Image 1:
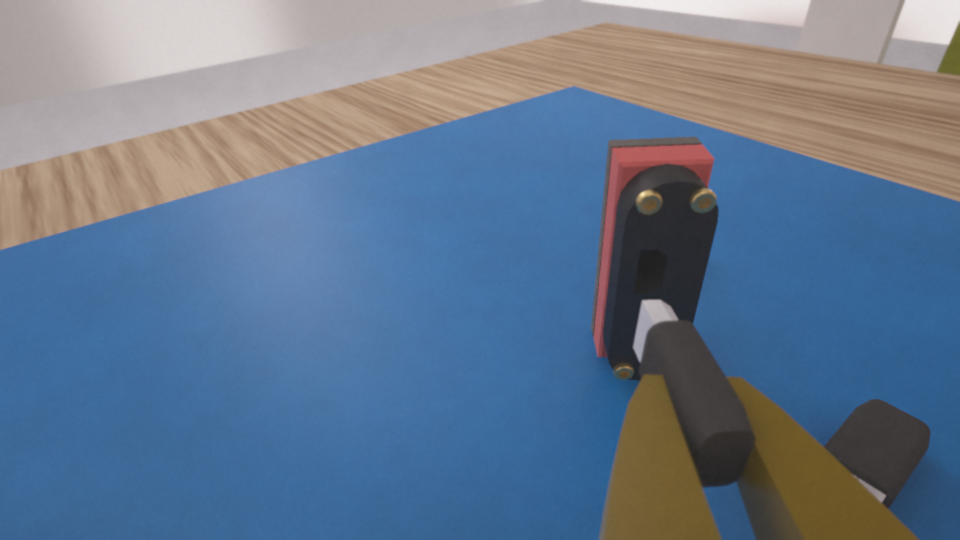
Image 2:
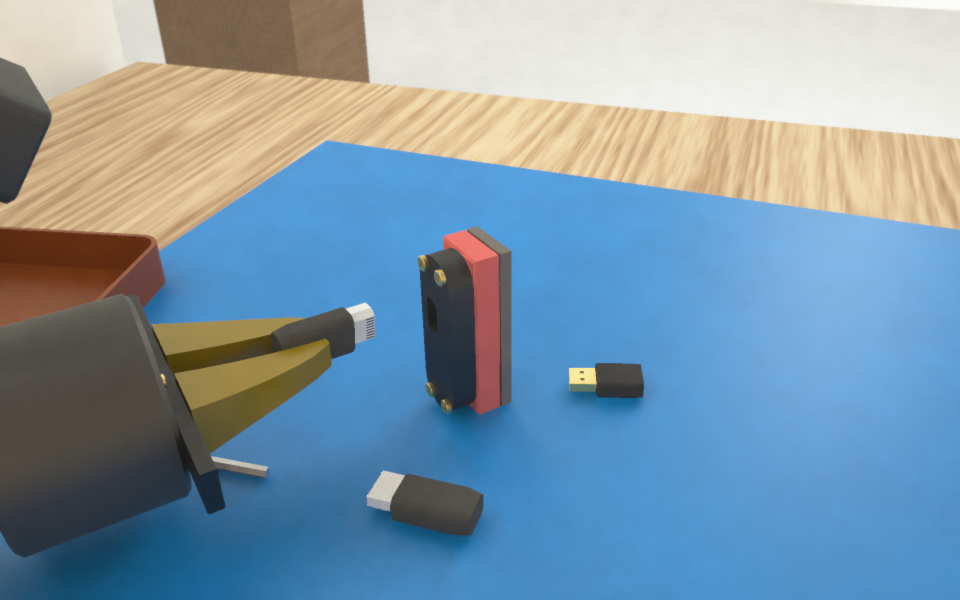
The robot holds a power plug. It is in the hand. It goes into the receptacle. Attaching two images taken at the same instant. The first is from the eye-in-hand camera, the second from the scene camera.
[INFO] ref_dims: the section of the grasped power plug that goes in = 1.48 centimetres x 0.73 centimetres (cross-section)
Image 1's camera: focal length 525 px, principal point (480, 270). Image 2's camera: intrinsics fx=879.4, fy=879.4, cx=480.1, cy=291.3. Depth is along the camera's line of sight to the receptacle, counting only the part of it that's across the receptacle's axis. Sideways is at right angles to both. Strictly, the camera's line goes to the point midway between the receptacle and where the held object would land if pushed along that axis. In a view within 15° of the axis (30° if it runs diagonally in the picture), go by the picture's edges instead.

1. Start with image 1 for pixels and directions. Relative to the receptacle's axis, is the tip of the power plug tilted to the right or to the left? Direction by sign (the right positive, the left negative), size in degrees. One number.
-5

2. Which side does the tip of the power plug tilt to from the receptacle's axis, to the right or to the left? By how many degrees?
5° left

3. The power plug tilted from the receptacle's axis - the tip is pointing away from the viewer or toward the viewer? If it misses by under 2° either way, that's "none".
none

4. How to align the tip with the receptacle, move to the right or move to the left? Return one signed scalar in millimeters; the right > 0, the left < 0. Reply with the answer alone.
4.6

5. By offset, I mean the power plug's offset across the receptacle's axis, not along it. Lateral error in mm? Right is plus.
-4.6 mm

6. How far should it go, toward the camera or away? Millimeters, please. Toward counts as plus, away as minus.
-4.5 mm

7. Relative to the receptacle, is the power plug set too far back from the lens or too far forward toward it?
Too far forward toward the lens, 4.5 mm.

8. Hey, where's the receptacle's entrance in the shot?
(650, 272)

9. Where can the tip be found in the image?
(651, 323)

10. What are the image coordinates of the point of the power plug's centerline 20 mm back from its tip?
(681, 380)

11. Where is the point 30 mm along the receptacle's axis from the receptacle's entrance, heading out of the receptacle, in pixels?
(680, 343)

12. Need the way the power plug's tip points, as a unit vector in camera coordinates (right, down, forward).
[-0.05, -0.54, 0.84]

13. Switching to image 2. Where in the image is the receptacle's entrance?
(432, 315)

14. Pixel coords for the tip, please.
(370, 322)

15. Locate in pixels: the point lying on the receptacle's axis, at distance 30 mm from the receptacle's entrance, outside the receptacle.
(366, 337)

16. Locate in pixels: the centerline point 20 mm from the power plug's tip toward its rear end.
(325, 336)

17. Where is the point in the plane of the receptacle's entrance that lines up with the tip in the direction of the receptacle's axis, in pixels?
(425, 304)

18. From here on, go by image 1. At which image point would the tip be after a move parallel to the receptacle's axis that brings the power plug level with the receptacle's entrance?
(630, 266)
